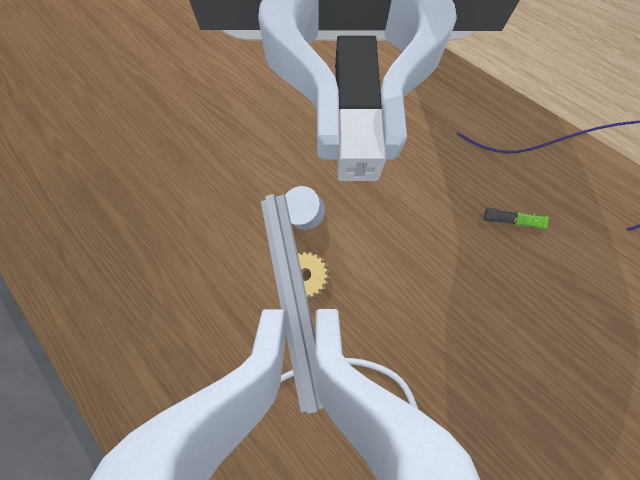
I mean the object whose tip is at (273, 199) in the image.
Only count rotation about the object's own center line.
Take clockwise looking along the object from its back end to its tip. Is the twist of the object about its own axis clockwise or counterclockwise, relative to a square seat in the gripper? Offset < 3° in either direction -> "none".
counterclockwise

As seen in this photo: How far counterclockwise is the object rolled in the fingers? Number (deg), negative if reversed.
12
